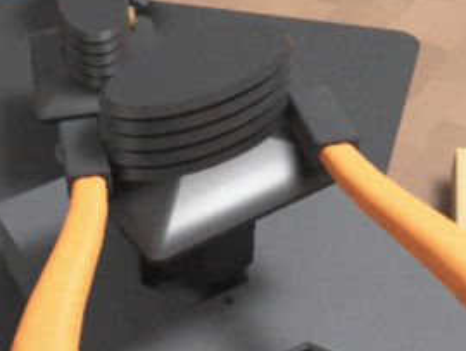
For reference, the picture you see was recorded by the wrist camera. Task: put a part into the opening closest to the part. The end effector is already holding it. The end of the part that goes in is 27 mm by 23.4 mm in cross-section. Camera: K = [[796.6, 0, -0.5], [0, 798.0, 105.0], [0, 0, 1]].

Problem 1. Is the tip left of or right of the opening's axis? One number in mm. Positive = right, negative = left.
2.4
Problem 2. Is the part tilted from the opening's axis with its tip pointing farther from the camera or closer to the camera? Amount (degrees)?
0°
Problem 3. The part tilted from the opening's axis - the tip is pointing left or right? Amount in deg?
0°
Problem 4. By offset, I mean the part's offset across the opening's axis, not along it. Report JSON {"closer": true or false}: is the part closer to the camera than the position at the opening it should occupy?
{"closer": true}
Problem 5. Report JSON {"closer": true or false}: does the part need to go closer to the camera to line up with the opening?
{"closer": false}
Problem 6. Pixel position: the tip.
(199, 246)
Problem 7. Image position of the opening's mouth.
(189, 257)
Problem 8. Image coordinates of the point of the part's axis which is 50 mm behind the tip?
(197, 79)
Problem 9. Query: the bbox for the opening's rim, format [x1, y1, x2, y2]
[139, 219, 243, 300]
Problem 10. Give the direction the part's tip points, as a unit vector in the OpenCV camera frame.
[0.15, 0.80, 0.58]
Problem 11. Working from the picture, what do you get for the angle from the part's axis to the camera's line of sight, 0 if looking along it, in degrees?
44°
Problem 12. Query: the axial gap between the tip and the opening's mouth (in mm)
6.1 mm
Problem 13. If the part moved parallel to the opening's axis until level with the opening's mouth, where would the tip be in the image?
(200, 263)
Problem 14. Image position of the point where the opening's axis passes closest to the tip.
(189, 240)
